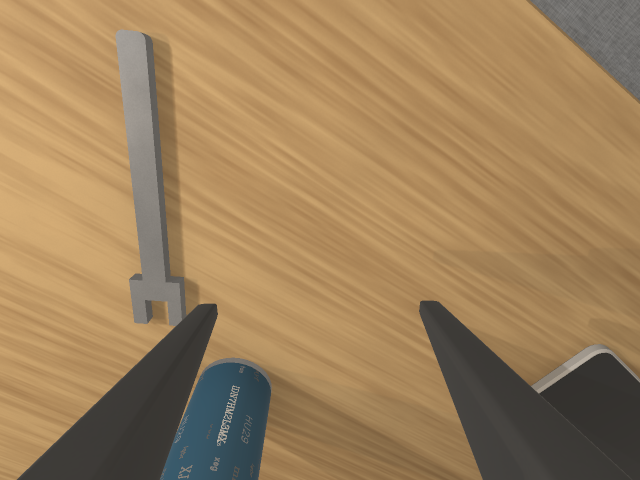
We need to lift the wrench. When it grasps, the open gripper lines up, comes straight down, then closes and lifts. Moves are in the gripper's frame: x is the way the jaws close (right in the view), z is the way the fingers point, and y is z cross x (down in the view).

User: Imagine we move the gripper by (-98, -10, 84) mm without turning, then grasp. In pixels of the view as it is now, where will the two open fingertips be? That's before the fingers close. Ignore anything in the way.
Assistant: (82, 216) and (212, 214)

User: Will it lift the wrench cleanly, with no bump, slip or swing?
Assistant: Yes

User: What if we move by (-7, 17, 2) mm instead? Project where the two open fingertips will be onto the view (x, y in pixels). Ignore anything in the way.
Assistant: (206, 342) and (396, 340)

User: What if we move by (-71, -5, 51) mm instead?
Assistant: (99, 245) and (250, 243)

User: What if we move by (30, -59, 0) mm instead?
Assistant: (293, 145) and (535, 142)

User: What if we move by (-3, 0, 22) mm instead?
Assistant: (223, 281) and (399, 278)

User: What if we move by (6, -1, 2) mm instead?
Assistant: (234, 305) and (433, 302)

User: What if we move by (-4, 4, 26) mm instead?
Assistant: (225, 283) and (394, 281)

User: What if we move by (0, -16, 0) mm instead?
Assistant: (212, 271) and (424, 269)

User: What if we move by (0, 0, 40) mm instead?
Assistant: (239, 262) and (396, 260)
